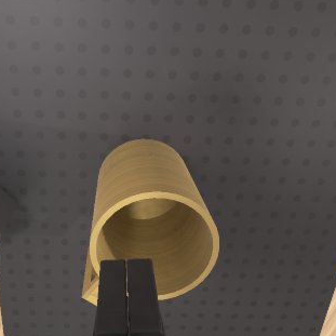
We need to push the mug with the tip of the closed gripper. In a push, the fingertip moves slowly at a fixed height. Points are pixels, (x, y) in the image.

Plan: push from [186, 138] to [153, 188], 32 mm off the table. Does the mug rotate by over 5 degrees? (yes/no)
no
